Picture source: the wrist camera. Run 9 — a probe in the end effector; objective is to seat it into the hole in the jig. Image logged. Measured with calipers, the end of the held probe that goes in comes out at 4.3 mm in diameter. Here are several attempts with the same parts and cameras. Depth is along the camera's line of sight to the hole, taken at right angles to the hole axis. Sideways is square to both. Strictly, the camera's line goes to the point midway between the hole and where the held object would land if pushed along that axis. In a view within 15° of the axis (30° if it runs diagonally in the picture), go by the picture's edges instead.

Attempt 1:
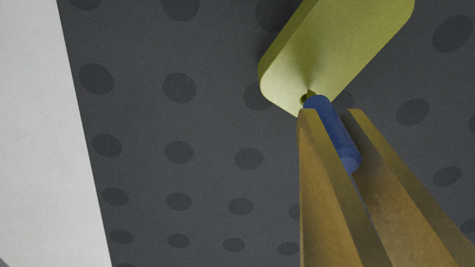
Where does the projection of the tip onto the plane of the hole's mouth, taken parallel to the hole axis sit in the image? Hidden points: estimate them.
(308,89)
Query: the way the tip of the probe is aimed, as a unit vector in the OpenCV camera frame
[0.00, -0.55, 0.83]

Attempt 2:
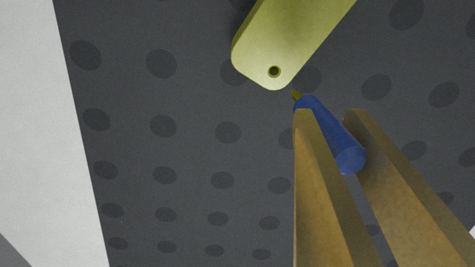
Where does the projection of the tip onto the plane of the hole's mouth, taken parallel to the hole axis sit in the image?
(285,72)
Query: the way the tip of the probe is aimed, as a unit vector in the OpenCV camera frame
[-0.19, -0.54, 0.82]

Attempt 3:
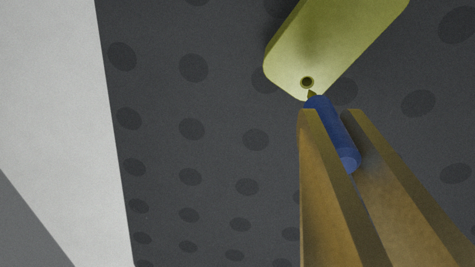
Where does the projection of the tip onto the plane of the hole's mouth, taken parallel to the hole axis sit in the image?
(307,78)
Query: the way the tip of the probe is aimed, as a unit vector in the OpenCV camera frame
[0.01, -0.55, 0.84]

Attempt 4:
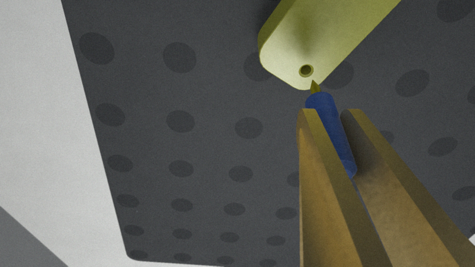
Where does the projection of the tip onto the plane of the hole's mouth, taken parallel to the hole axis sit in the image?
(309,71)
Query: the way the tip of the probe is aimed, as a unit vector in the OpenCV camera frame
[0.03, -0.69, 0.73]

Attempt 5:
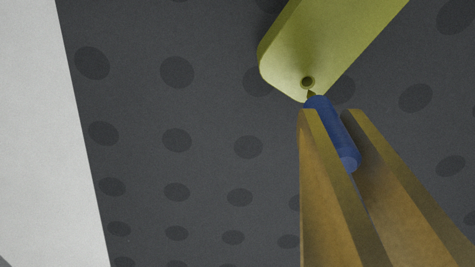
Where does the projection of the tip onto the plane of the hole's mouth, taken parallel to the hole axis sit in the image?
(307,88)
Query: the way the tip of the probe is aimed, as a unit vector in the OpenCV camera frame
[0.00, -0.55, 0.84]

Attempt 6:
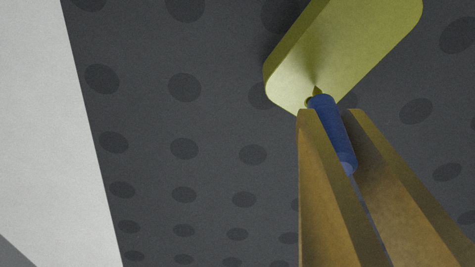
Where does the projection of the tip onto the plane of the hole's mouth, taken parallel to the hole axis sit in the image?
(315,85)
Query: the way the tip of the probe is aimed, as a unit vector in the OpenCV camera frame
[0.07, -0.60, 0.79]

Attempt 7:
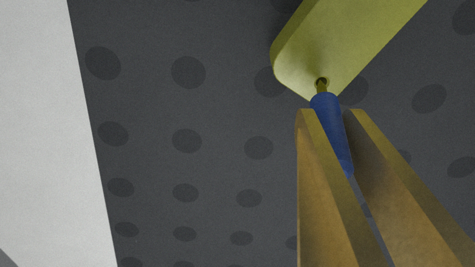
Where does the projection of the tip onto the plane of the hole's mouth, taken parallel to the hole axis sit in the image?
(319,80)
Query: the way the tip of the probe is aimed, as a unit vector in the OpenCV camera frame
[0.11, -0.68, 0.72]
